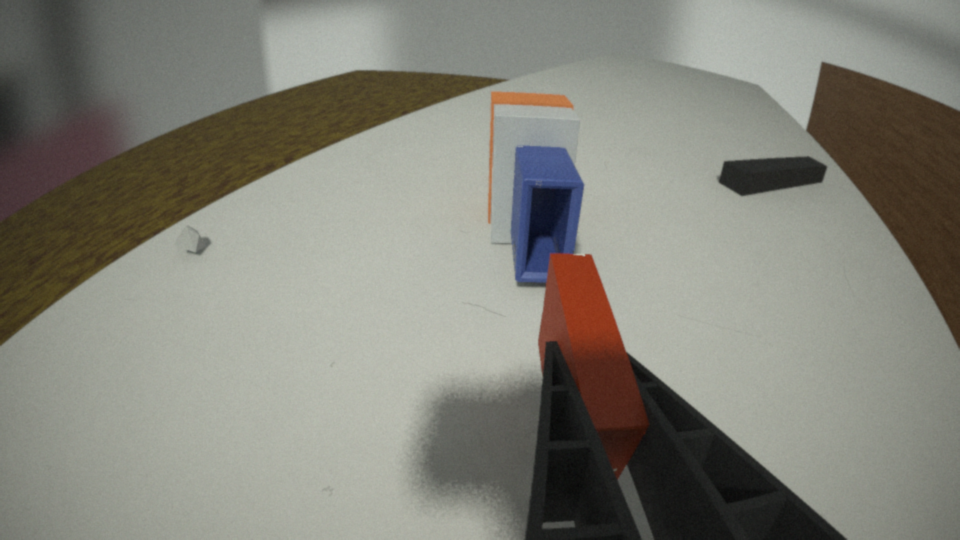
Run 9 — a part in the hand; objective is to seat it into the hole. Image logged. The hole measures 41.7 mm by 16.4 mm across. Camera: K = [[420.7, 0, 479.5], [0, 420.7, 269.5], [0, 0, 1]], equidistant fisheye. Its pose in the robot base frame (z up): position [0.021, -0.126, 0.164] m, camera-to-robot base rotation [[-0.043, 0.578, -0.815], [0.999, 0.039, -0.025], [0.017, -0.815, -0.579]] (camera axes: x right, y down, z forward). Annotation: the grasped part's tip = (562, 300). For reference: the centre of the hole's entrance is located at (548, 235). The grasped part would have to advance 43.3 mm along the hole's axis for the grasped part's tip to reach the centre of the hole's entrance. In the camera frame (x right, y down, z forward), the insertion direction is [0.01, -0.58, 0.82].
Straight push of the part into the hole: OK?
Yes. It's lined up and straight, so push it straight in.

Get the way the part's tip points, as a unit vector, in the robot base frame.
[-1.00, -0.04, 0.00]

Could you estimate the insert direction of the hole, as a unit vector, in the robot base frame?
[-1.00, -0.03, 0.00]

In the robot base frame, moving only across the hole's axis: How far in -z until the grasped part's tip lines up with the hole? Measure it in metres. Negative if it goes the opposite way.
-0.0002

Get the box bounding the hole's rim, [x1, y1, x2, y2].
[525, 189, 573, 275]

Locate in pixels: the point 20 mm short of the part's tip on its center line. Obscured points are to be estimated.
(572, 342)

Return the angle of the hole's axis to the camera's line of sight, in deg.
31.6

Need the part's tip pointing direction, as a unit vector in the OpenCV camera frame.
[0.01, -0.58, 0.82]

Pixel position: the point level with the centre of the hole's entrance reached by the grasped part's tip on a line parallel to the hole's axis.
(547, 235)
